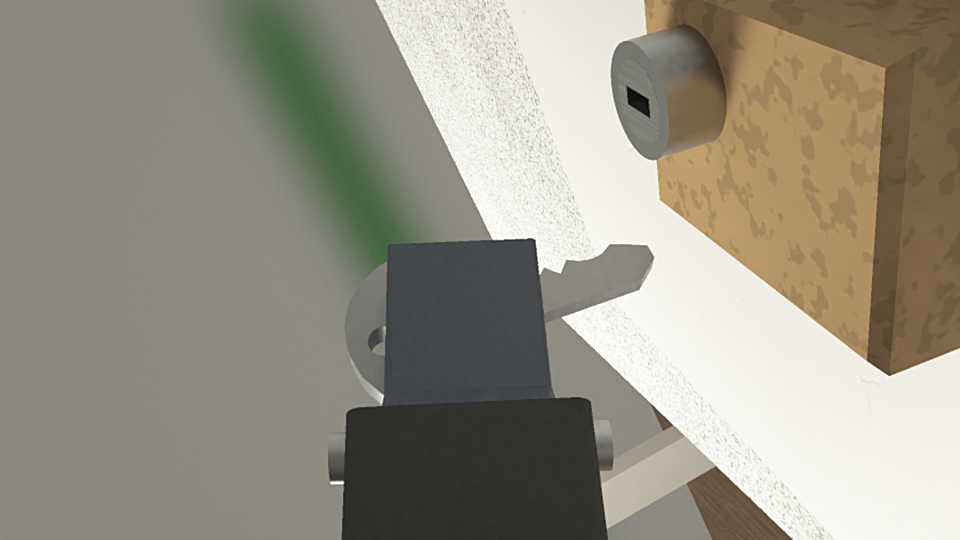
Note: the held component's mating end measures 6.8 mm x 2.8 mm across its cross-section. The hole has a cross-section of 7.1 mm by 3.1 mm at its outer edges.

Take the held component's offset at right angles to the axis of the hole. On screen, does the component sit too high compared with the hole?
No

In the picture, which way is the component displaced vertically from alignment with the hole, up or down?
Down

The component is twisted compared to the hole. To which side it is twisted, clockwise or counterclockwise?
Clockwise

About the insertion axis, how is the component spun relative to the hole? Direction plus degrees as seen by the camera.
CW 27°

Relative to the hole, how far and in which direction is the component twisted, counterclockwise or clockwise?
It's twisted 27° clockwise.

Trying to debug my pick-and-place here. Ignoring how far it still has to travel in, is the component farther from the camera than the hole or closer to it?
Closer

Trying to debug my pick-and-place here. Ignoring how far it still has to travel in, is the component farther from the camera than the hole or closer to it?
Closer
